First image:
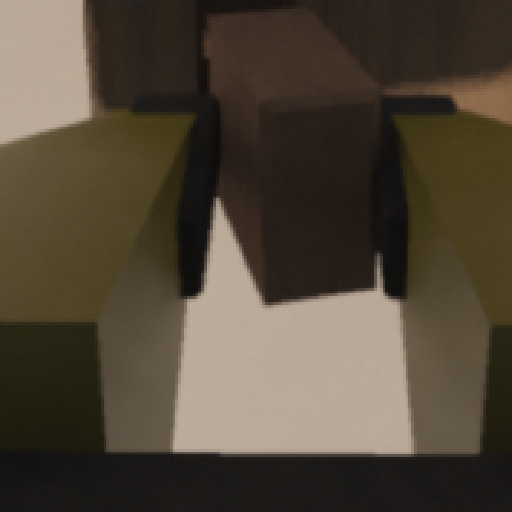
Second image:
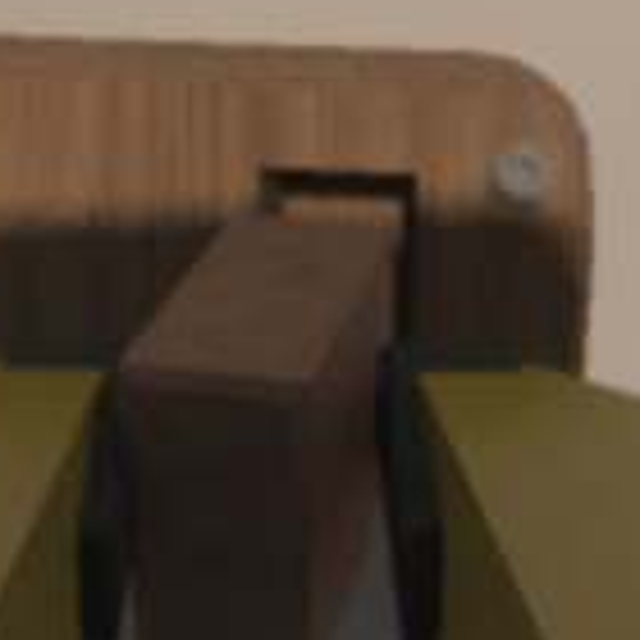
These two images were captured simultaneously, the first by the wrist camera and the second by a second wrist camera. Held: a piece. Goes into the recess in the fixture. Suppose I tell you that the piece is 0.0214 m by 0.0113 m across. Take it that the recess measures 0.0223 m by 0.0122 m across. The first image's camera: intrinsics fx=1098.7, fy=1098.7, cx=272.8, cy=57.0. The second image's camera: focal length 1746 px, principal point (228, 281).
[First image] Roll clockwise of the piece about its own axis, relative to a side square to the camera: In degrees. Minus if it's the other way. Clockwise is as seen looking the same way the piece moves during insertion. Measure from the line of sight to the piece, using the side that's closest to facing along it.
27.3
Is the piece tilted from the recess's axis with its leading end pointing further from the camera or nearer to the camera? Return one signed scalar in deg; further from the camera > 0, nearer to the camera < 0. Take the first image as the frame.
4.5
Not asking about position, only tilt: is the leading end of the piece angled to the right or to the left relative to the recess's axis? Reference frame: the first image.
left
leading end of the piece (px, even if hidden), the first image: (258, 97)
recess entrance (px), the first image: (246, 58)
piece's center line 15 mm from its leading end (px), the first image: (291, 152)
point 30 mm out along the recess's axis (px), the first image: (285, 193)
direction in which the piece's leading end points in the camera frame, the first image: [-0.24, -0.34, 0.91]
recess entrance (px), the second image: (335, 309)
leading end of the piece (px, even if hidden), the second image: (316, 352)
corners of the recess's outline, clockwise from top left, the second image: (258, 166), (419, 173), (409, 448), (255, 436)
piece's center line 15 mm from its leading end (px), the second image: (263, 450)
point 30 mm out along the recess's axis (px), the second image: (273, 460)
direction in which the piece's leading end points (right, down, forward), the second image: [0.27, -0.39, 0.88]
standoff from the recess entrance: 10 mm
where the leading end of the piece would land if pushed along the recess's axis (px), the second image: (334, 309)
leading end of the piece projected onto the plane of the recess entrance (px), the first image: (247, 58)
